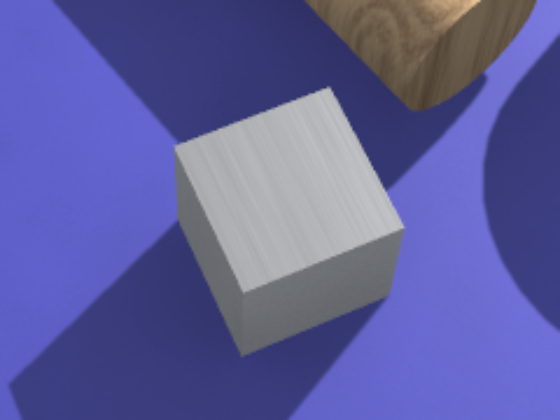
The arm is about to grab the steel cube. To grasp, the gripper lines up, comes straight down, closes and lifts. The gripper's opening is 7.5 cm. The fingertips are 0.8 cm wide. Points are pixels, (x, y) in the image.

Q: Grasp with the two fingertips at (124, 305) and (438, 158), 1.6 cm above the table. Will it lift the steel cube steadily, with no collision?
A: Yes
